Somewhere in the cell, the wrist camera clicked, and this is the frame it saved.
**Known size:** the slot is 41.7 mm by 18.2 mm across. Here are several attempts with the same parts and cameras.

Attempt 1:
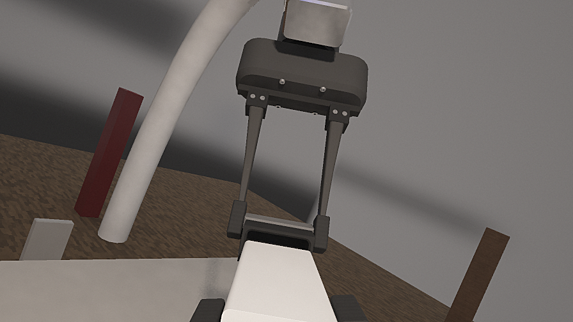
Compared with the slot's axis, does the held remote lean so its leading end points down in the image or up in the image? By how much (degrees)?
0.0°
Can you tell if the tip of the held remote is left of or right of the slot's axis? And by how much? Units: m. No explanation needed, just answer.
0.000 m
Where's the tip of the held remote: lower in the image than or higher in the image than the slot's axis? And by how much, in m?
0.000 m

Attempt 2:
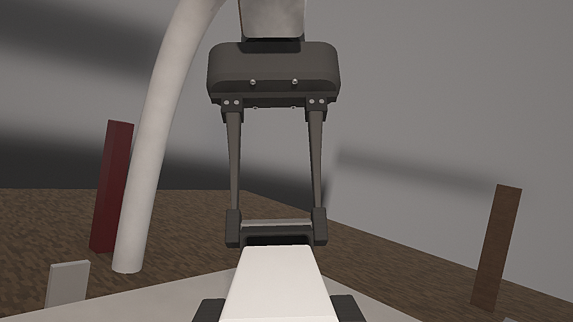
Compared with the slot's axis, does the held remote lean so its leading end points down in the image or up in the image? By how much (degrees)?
0.0°
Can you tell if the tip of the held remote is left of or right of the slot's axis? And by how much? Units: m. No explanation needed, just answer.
0.000 m
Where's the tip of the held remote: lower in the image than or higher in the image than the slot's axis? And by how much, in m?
0.000 m

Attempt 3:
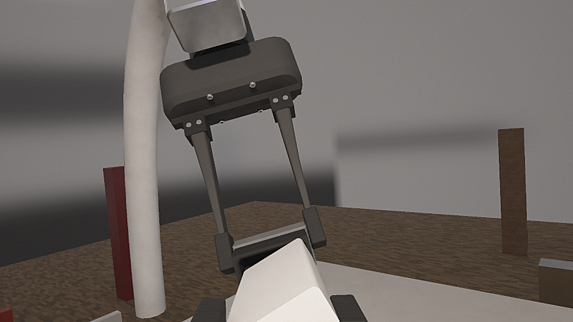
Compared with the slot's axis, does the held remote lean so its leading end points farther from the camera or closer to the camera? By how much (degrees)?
2.8° farther
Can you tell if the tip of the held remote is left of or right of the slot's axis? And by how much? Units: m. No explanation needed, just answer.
0.002 m right
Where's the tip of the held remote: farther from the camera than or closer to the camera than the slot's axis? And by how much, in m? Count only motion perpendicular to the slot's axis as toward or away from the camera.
0.001 m closer

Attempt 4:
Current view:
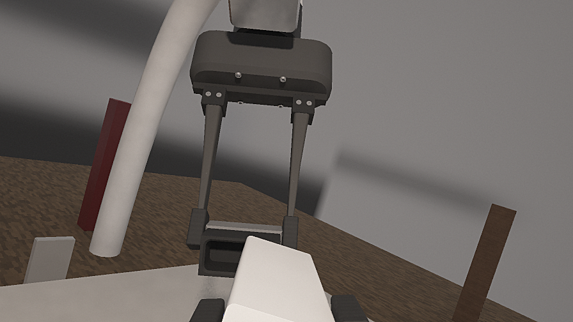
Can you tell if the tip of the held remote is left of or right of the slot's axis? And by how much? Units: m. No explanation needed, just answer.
0.022 m right
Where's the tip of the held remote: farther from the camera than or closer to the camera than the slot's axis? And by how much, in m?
0.005 m closer

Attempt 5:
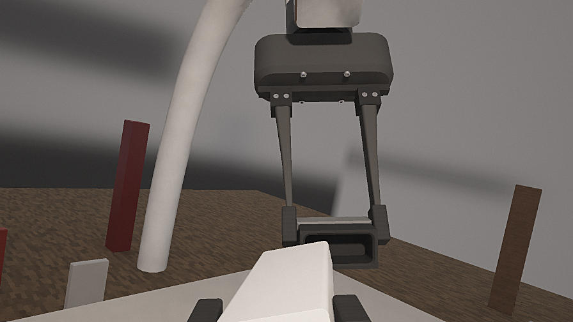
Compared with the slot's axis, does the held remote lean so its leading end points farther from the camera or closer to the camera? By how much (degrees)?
2.2° farther
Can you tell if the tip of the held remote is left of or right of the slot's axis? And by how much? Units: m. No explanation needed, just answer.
0.026 m left

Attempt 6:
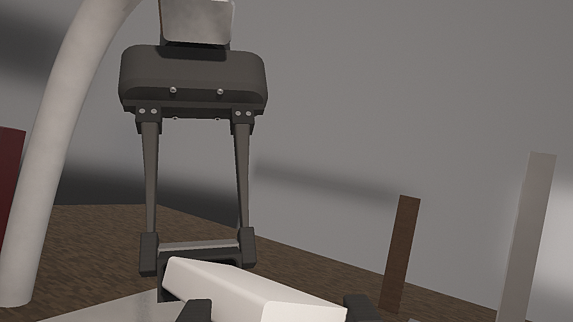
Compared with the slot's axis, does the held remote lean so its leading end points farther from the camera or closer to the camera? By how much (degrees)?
1.1° farther
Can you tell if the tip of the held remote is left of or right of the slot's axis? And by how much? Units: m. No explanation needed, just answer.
0.000 m
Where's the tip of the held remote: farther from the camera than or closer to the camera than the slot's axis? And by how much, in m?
0.003 m closer
